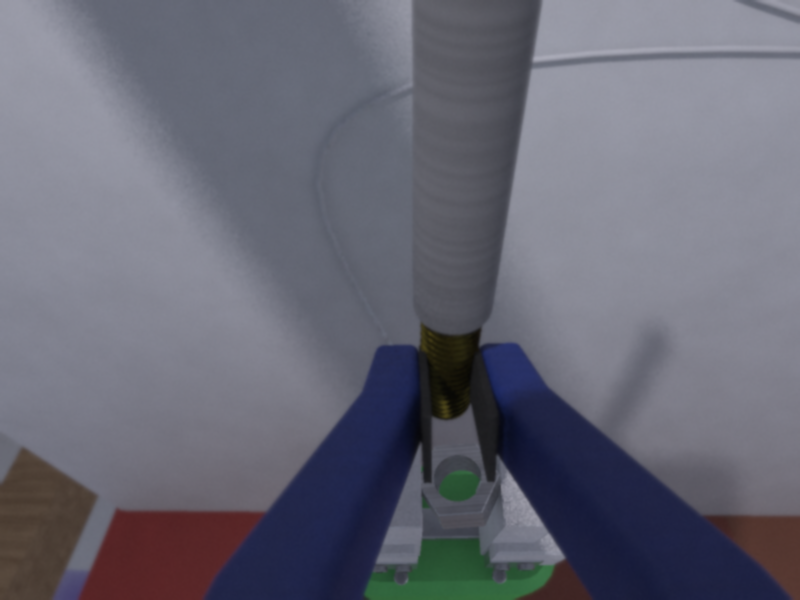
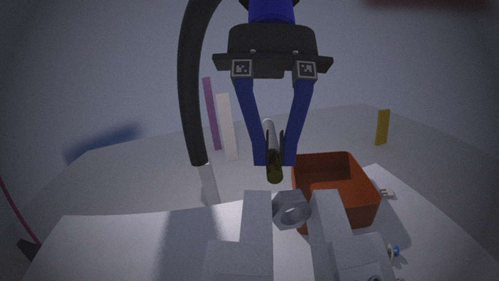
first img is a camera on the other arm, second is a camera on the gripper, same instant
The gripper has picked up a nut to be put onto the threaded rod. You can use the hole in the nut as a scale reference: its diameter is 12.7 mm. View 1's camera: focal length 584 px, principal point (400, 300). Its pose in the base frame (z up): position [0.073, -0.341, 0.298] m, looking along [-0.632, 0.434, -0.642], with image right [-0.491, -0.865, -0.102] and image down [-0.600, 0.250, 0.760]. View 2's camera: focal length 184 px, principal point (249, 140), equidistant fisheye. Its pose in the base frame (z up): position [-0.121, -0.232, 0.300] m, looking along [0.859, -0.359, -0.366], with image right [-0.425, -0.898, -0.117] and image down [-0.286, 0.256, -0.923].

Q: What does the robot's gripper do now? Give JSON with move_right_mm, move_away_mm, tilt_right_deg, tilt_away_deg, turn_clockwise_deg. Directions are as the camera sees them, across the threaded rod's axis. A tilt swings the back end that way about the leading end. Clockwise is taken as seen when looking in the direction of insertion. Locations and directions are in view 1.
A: {"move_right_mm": -5.0, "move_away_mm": 3.9, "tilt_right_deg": -9, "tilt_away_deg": -2, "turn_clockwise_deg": 0}
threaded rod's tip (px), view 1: (445, 398)
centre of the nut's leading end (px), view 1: (457, 477)
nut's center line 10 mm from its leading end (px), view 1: (461, 492)
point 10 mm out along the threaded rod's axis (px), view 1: (443, 420)
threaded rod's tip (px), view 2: (275, 177)
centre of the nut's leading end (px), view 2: (287, 203)
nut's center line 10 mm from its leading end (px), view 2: (292, 216)
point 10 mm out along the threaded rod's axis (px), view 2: (276, 186)
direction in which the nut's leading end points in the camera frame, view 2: [-0.11, -0.38, 0.92]
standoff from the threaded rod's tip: 32.6 mm
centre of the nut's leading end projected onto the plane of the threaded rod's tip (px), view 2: (281, 172)
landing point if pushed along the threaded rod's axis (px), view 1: (465, 416)

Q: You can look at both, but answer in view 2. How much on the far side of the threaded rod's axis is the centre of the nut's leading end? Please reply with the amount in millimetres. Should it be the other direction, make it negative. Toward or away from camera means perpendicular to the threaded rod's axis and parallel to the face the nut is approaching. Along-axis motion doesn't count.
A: -3.8
